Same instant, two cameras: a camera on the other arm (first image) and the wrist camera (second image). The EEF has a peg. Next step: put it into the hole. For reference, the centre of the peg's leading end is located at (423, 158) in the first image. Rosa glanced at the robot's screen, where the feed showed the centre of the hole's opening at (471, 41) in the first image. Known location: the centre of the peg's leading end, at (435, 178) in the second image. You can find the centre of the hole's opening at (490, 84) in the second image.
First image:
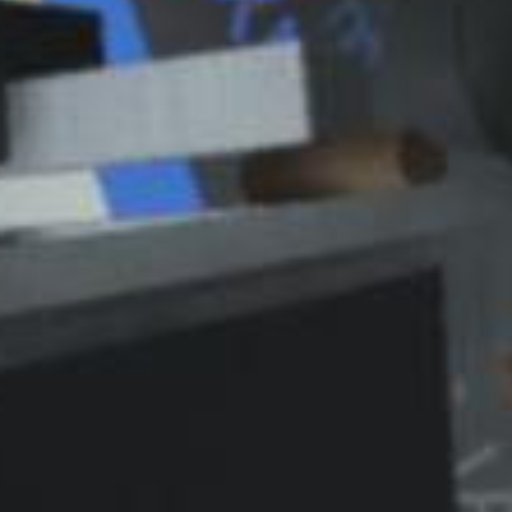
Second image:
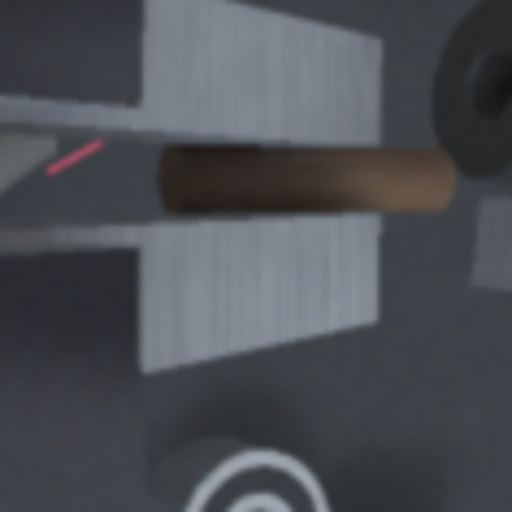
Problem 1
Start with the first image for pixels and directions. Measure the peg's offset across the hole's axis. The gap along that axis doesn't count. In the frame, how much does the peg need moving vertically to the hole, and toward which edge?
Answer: 12 mm, toward the top edge
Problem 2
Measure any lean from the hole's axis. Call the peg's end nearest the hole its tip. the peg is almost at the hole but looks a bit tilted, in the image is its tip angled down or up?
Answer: its tip is angled up.
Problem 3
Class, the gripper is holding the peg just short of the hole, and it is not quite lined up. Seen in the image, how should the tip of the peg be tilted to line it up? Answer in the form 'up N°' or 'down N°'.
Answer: down 8°
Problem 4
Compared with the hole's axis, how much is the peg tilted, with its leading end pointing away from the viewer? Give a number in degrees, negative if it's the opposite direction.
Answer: -1
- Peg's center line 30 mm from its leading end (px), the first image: (269, 177)
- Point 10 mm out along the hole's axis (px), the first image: (407, 41)
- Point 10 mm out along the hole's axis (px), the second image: (422, 66)
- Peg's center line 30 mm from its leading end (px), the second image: (186, 178)
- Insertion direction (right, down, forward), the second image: [0.72, 0.15, 0.68]
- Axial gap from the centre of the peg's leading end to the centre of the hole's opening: 7 mm
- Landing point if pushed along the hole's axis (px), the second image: (482, 187)
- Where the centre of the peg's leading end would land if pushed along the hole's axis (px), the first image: (467, 162)
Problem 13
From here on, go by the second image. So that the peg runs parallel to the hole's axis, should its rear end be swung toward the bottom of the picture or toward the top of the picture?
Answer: Up
